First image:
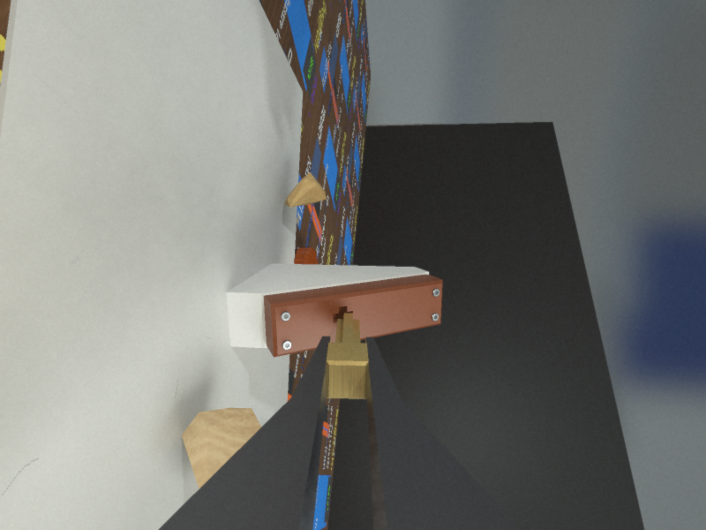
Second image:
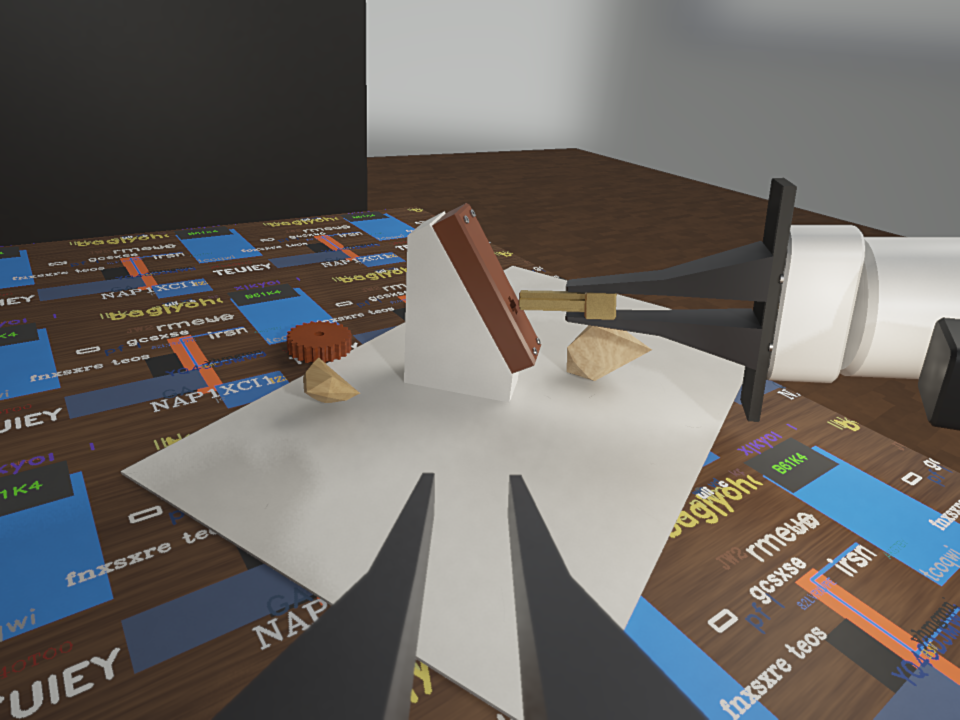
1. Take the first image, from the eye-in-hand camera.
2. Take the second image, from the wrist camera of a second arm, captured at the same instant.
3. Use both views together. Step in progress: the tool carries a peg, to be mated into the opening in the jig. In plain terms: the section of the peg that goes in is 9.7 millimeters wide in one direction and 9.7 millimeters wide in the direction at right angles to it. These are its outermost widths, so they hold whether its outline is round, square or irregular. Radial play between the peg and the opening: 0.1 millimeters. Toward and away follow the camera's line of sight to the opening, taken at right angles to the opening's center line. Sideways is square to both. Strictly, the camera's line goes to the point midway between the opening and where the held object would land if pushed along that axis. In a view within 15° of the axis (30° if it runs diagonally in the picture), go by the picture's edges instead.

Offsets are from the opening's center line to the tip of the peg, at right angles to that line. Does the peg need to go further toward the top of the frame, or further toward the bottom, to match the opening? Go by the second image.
Further toward the bottom

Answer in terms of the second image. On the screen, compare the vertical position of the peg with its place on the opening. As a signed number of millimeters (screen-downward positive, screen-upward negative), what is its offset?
-1 mm

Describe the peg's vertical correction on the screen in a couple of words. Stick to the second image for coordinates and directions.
Move it down

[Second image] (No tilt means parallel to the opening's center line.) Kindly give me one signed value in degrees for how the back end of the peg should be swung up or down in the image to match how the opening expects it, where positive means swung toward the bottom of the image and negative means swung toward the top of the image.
-23.9°

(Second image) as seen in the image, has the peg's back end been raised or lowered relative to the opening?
it's been lowered.

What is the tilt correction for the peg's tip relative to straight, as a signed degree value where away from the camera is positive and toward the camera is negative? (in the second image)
+8.3°

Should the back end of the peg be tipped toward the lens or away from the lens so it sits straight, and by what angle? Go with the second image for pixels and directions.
Toward the lens, 8.3°

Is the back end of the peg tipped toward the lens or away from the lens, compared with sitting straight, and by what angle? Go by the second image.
Away from the lens, 8.3°

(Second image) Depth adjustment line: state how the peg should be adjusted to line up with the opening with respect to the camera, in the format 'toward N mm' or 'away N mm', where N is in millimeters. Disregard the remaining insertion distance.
toward 1 mm
